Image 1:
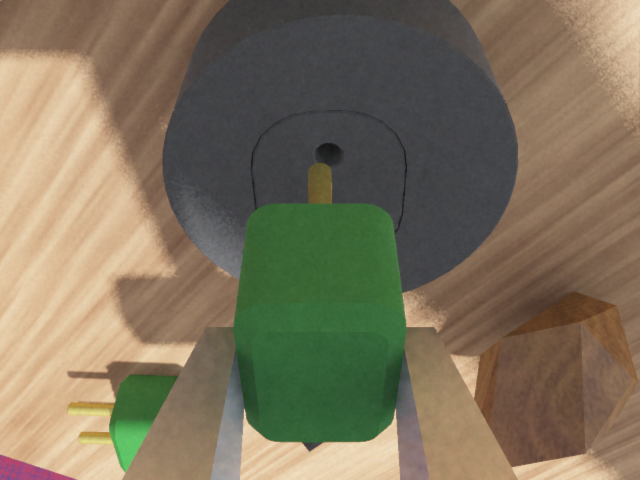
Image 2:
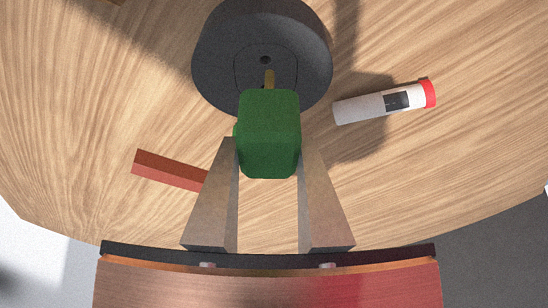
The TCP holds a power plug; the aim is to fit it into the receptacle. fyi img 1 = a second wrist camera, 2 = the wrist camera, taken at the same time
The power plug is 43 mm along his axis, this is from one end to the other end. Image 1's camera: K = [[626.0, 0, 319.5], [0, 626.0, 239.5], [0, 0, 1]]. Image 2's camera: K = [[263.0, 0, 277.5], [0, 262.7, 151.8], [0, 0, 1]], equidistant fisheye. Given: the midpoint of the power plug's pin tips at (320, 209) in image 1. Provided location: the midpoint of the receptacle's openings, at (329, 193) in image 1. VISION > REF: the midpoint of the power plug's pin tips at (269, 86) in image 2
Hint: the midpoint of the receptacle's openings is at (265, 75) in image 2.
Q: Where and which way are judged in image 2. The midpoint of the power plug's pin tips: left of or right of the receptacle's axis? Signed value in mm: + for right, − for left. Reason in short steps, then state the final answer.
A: Tip at (269, 86), receptacle at (265, 75)
Gap along the axis ≈ 7.1 mm
Pushed straight in, it lands at (269, 77)
Its miss has a component of 3.8 px right
Scale that way ≈ 1.96 px/mm
Offset = 3.8 / 1.96 = 1.9 mm
So: 1.9

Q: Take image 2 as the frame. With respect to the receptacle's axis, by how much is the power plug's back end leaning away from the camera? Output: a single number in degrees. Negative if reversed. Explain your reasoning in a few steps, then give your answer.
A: If it were straight, the power plug would be seen about 44° from end-on
It's seen about 44° from end-on
Its back end leans 44 - 44 = 0°
So: 0

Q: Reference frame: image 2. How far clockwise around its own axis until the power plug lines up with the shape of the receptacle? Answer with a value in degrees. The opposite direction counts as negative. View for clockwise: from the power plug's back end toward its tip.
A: -1

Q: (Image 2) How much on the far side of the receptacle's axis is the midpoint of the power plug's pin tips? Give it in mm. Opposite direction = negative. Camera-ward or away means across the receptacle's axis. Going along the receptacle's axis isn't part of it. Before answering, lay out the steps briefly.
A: Image 2: tip at (269, 86), receptacle at (265, 75)
Image 1: tip at (320, 209), receptacle at (329, 193)
Let g be the gap along the axis, d the offset away from image 2's camera, and s the offset to the right in image 2
s ≈ 2.0 mm
In image 2 it looks 5.7 mm out along the axis: 0.66 g + 0.75 d - 0.01 s = 5.7
In image 1 it looks 3.2 mm out along the axis: 0.62 g - 0.79 d - 0.03 s = 3.2
Solving: g = 7.1 mm, d = 1.4 mm
So: 1.4
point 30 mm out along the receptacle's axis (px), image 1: (330, 298)
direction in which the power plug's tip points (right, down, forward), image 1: [0.00, -0.67, 0.74]
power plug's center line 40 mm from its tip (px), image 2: (268, 155)
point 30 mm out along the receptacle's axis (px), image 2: (264, 120)
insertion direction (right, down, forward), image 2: [-0.01, -0.85, 0.53]
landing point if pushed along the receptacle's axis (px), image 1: (320, 187)
